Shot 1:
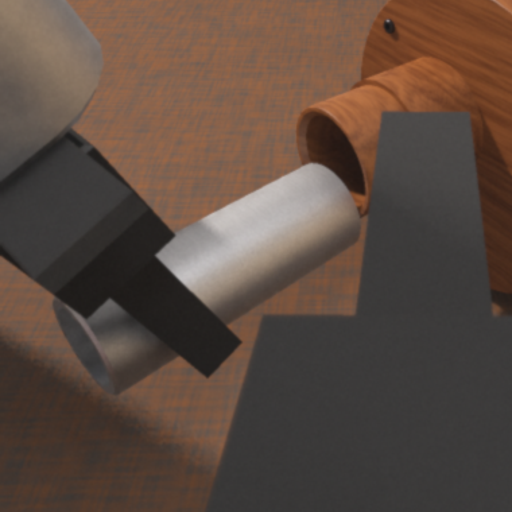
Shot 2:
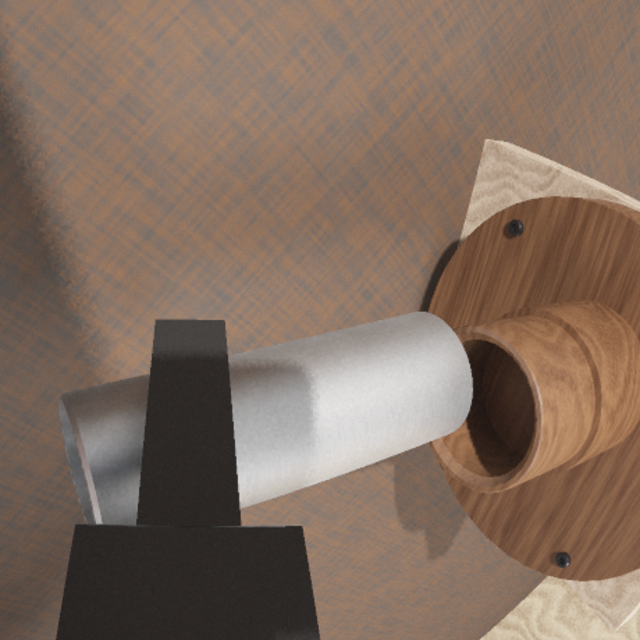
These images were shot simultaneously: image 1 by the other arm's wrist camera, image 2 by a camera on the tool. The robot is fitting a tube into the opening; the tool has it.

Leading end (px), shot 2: (428, 374)
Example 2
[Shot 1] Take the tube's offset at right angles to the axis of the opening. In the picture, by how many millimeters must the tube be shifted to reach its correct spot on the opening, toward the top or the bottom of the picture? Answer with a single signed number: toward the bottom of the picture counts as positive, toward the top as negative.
-12.7 mm
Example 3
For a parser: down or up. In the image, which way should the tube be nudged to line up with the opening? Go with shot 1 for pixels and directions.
up
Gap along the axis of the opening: 1.7 mm
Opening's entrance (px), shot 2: (475, 410)
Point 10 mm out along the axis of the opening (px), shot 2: (447, 418)
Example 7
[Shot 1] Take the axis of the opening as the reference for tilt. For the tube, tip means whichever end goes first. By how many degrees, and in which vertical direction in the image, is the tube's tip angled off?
3° up
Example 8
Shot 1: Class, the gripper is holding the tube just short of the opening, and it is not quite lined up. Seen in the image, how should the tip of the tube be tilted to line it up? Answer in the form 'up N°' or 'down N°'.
down 3°
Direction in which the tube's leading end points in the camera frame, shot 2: [0.93, -0.19, 0.32]
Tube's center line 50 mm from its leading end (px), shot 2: (259, 424)
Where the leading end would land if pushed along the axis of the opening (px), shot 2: (432, 373)
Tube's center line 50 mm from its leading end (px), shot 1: (209, 274)
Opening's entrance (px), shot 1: (330, 164)
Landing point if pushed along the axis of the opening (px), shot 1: (332, 203)
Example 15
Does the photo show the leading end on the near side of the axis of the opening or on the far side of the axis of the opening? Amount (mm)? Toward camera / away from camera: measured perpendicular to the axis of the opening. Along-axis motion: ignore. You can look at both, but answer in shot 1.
Far side, 11.5 mm
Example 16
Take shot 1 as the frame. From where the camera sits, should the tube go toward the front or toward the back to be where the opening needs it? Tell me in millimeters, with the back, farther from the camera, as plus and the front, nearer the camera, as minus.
-11.5 mm
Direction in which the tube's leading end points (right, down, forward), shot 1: [0.67, -0.43, 0.61]
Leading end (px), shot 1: (328, 205)
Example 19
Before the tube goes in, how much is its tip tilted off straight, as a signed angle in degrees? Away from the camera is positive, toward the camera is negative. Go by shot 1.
+4°
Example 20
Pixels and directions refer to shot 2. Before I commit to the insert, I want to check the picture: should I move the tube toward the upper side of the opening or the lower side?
Move it toward the lower side in the picture.
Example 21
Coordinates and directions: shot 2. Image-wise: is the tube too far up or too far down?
Too far up
